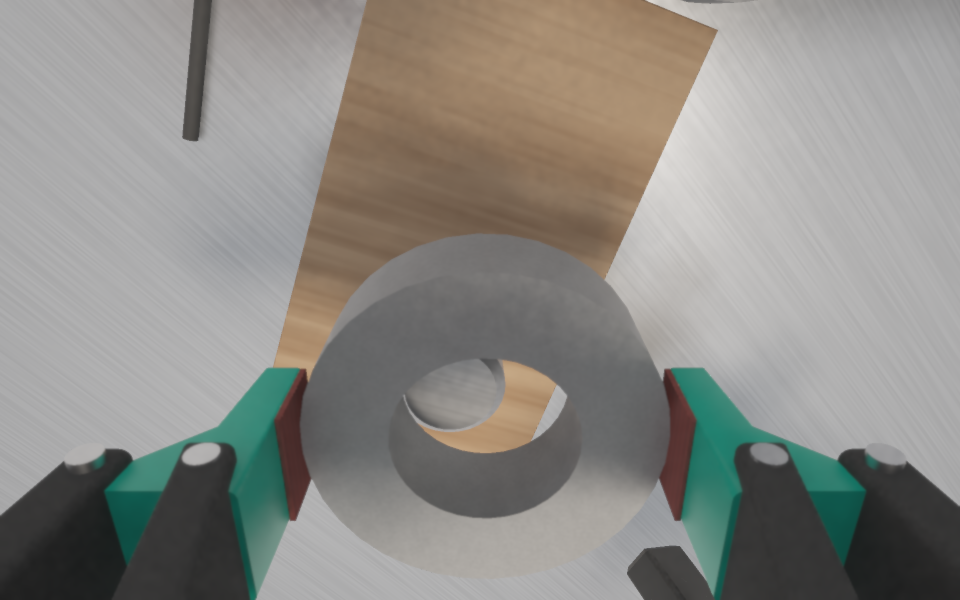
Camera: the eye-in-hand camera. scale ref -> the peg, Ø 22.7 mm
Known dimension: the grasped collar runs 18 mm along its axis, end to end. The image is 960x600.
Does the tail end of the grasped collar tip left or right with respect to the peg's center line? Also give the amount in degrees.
Left, 2.7°
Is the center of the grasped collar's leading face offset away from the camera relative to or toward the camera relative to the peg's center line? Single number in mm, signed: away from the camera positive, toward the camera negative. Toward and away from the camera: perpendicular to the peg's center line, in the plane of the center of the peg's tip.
-5
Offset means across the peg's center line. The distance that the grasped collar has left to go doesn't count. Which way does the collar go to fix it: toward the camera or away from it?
Away from the camera, 5 mm.
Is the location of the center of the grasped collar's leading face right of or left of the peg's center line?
Right
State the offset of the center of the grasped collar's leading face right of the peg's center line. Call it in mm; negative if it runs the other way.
7
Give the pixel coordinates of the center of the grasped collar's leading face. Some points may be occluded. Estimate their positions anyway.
[485, 384]
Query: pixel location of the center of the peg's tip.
[450, 391]
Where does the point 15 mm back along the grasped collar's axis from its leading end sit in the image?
[485, 431]
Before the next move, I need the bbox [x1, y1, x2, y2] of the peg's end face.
[404, 351, 496, 429]
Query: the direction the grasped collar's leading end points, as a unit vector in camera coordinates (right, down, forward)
[0.00, -0.41, 0.91]
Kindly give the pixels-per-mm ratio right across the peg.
4.9
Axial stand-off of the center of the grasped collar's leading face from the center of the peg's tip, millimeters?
6 mm
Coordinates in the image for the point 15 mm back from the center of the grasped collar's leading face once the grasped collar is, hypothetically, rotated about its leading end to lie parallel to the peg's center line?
[489, 430]
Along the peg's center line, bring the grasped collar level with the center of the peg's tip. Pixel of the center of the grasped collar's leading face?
[483, 368]
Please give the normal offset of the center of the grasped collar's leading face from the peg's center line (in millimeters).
9 mm
